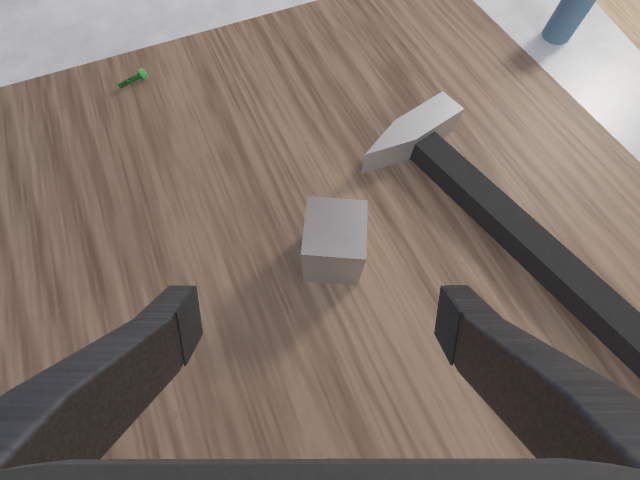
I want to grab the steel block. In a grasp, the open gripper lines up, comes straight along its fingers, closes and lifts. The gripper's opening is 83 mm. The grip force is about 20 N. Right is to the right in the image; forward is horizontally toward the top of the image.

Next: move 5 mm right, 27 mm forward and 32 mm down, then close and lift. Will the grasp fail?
Yes.
